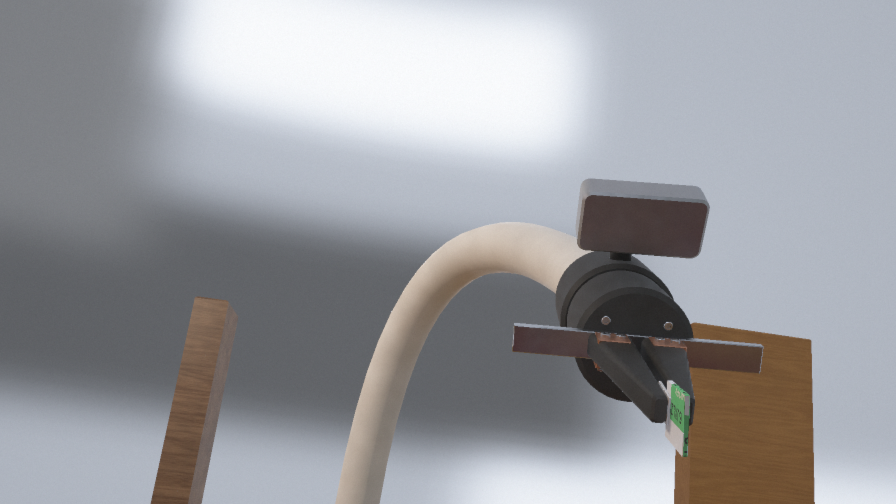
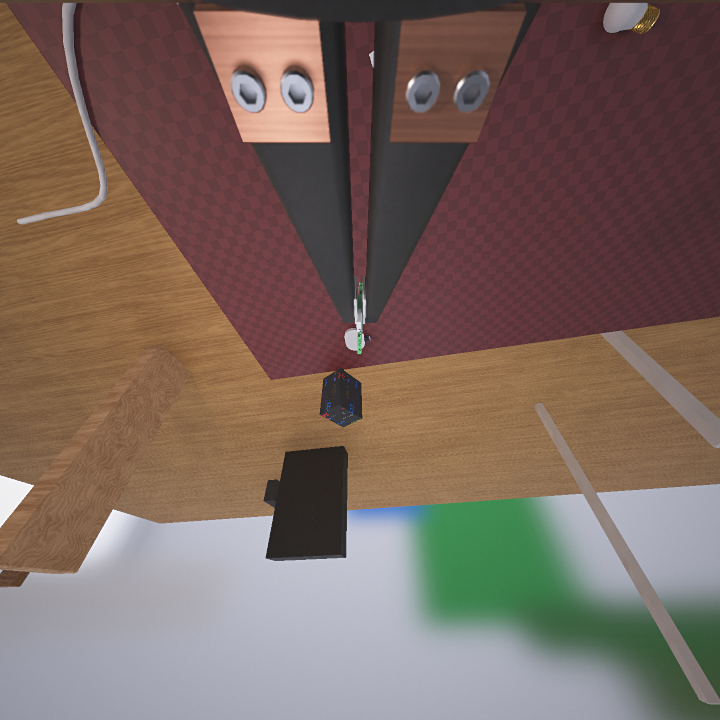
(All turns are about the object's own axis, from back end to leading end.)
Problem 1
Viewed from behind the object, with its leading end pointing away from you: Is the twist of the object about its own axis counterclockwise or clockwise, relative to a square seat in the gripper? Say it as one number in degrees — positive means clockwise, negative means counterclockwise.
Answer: 3

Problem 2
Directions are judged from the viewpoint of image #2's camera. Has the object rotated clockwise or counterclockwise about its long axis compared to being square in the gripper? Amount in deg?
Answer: 3 degrees clockwise

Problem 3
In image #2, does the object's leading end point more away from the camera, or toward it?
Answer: Away

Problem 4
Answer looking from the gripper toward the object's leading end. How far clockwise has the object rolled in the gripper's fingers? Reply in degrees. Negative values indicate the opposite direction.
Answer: 3

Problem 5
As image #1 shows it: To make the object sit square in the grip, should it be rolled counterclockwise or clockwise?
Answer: Clockwise
